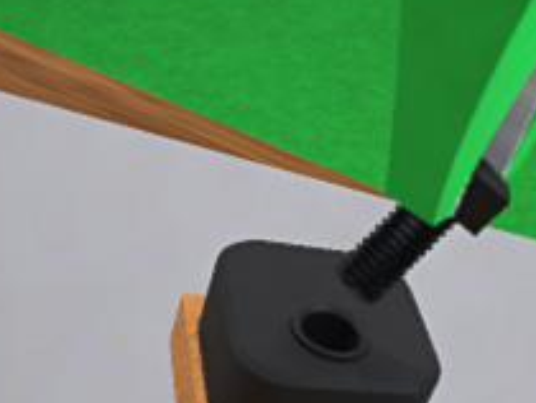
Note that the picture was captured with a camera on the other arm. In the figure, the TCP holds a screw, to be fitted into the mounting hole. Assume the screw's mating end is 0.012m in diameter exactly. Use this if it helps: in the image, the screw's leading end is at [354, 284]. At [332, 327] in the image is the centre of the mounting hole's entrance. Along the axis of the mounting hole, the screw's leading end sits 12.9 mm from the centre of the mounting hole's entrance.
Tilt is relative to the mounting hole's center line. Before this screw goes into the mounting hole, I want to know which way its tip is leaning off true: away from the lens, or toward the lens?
Toward the lens
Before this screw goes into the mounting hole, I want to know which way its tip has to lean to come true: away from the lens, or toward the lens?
Away from the lens
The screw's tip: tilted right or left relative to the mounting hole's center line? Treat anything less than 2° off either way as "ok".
left
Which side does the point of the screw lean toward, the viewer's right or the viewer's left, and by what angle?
The viewer's left, 23°
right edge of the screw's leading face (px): [374, 303]
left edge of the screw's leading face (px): [335, 266]
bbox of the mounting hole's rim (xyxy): [302, 307, 361, 349]
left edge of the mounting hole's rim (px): [303, 316]
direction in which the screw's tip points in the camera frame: [-0.70, 0.67, 0.24]
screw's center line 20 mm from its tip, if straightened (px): [386, 207]
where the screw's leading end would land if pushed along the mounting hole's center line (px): [336, 330]
